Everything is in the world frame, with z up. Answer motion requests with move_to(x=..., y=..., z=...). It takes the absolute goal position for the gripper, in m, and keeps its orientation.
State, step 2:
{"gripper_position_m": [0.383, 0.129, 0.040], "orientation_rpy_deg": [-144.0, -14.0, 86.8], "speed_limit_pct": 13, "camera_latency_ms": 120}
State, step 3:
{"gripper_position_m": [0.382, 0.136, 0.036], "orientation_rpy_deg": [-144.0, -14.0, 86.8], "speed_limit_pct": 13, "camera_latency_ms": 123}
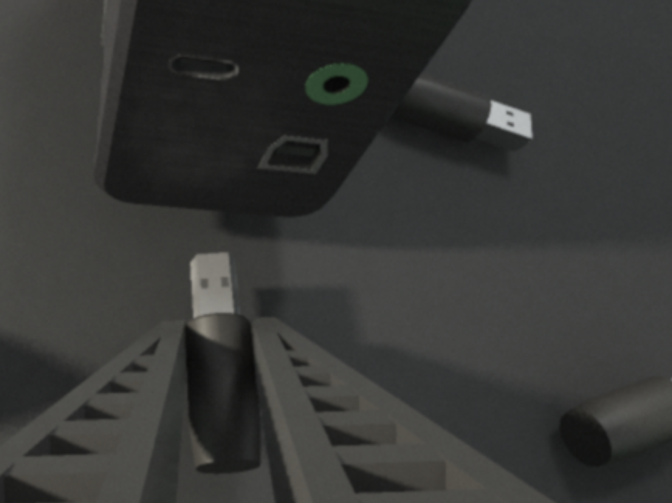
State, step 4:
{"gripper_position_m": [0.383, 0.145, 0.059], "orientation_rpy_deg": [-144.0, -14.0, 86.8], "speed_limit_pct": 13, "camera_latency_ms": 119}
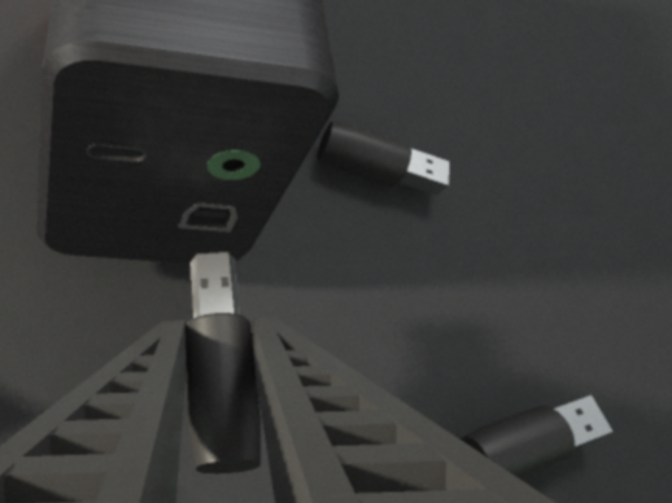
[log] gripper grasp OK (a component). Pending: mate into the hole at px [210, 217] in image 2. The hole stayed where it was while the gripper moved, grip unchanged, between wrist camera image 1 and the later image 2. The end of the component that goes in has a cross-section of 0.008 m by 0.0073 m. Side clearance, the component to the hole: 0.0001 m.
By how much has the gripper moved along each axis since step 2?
[0.000, 0.016, 0.019]

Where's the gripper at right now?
[0.383, 0.145, 0.059]

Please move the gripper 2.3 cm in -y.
move_to(x=0.383, y=0.122, z=0.059)

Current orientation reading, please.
[-144.0, -14.0, 86.8]
